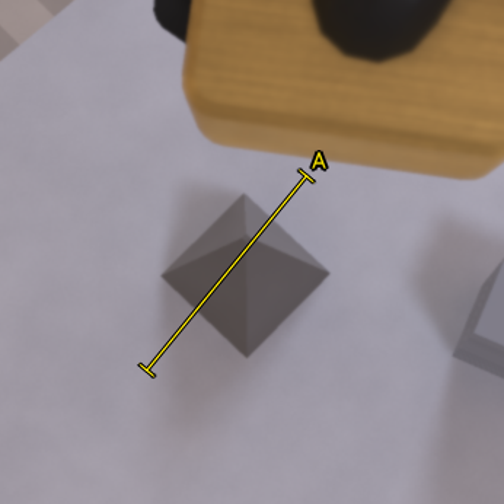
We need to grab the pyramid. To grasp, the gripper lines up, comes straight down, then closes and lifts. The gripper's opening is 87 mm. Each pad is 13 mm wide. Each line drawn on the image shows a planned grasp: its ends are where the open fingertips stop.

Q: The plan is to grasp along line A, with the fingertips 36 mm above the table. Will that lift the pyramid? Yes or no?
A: Yes
